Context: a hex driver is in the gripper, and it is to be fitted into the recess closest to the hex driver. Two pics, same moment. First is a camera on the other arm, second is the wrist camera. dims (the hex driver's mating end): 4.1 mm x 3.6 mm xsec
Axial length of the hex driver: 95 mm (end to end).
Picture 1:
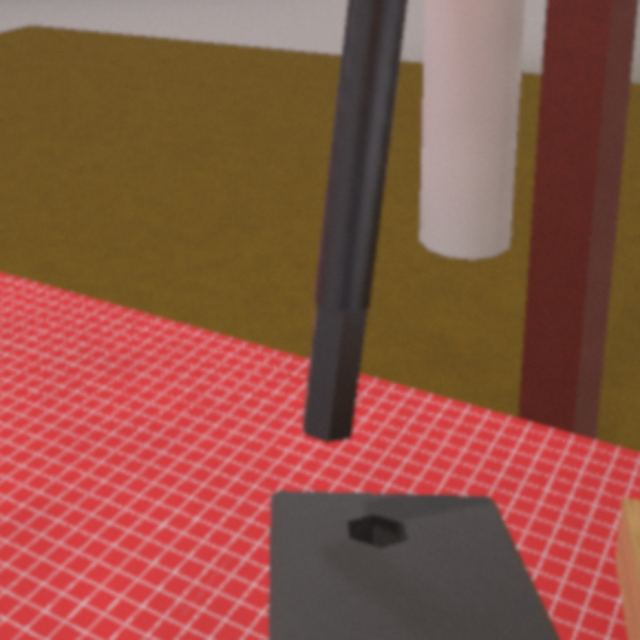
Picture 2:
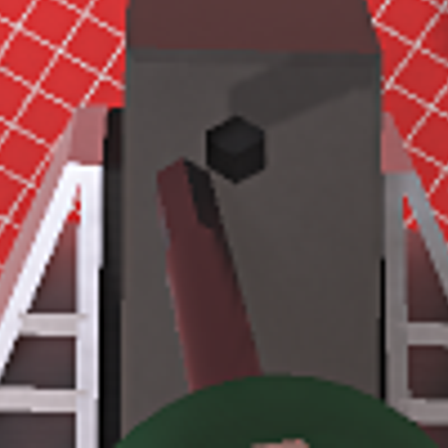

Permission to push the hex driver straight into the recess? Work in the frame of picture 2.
Not yet. Tilt the hex driver's tail end 5° to the left, pivoting on its tip. Shift the hex driver 4 mm to the right and 1 mm further from the camera. Then slide it straight in.
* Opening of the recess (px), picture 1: [377, 530]
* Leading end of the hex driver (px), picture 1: [326, 432]
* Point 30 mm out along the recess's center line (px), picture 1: [389, 128]
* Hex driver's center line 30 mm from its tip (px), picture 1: [374, 25]
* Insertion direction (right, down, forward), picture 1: [-0.01, 0.99, 0.12]
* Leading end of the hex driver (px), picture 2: [182, 186]
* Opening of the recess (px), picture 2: [236, 149]
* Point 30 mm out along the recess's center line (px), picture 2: [258, 377]
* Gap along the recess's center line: 7 mm
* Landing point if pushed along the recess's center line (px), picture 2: [181, 141]
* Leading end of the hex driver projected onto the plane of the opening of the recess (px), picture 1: [324, 525]

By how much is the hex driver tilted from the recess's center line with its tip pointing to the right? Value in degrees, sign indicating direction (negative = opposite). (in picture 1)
-5

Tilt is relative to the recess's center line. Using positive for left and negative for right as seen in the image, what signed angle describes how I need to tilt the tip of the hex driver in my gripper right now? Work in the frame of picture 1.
-5°
